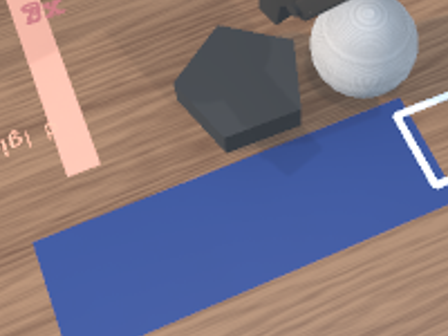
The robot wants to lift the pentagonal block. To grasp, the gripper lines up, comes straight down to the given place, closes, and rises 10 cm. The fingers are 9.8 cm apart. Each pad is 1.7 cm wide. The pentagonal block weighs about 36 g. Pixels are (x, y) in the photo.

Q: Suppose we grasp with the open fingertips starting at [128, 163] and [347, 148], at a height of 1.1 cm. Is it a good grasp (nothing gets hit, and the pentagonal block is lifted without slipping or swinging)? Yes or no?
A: No
